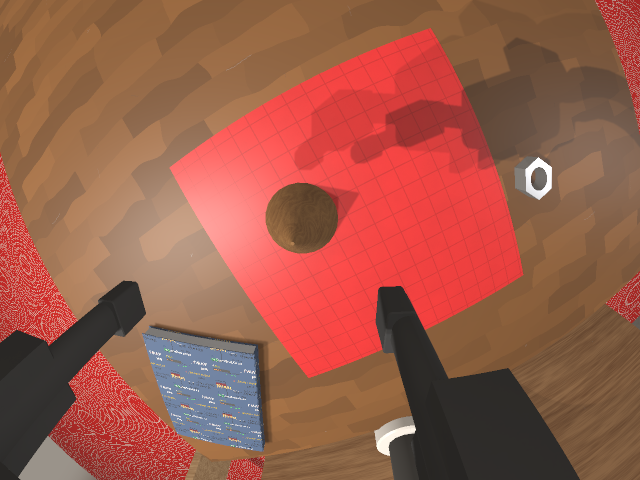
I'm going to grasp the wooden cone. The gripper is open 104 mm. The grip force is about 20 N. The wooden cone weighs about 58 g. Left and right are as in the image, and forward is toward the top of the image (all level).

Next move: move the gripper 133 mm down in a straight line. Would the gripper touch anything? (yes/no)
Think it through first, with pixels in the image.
Path of the gripper's tip: (247, 305) to (287, 223)
Height above the table: 167 mm to 34 mm
Nothing is in the way.
Answer: no
